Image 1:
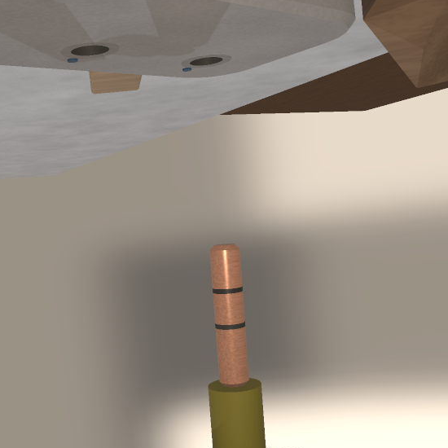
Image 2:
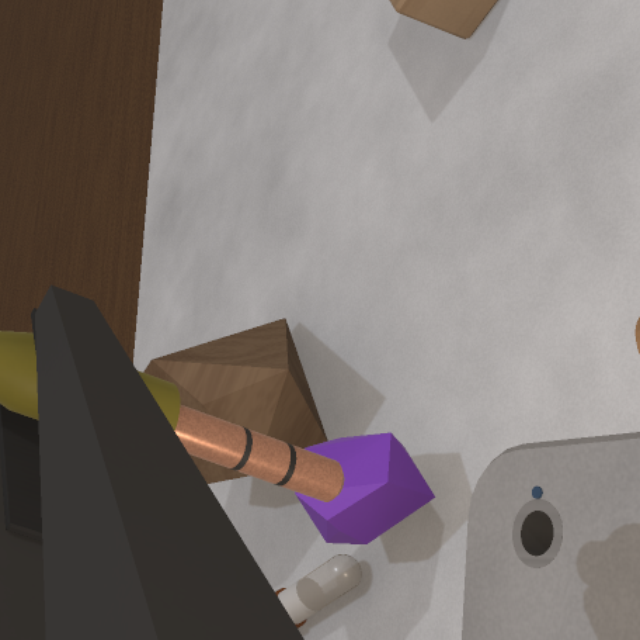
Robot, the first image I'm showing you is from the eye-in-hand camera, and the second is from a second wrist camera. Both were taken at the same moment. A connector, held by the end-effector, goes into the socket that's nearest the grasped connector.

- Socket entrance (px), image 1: x=206, y=61
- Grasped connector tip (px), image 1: x=224, y=244
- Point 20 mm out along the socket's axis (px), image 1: x=216, y=154
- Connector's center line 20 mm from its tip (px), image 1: x=231, y=338
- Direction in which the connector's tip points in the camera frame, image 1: [-0.08, -1.00, -0.06]
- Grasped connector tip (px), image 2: x=335, y=482
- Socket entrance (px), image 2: x=537, y=533
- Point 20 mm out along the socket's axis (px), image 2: x=431, y=501
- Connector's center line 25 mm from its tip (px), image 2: x=190, y=431
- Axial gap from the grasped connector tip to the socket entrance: 39.2 mm
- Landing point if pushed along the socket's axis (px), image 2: x=550, y=547
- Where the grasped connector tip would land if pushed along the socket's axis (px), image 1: x=203, y=57
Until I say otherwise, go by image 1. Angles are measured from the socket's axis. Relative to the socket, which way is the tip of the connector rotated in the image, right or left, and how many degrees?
Right, 2 degrees
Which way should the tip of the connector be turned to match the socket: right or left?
Left
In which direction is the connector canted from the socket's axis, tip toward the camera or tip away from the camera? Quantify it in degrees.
1° toward
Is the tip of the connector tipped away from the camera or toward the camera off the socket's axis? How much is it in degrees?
1° toward
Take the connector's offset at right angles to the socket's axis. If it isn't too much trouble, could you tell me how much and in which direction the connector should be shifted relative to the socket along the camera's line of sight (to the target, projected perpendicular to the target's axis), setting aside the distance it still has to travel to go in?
3.6 mm away from the camera
